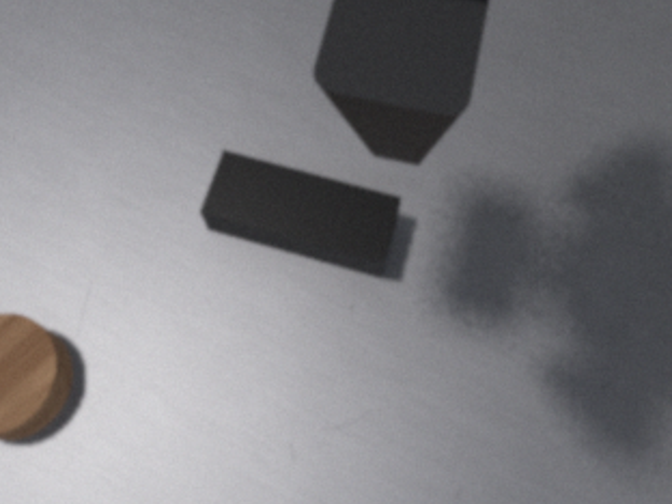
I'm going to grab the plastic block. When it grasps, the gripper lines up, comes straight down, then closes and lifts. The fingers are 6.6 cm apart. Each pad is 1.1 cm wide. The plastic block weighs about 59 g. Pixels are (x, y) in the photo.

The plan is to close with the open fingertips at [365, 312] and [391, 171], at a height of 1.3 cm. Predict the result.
It's held firmly, and lifts cleanly.
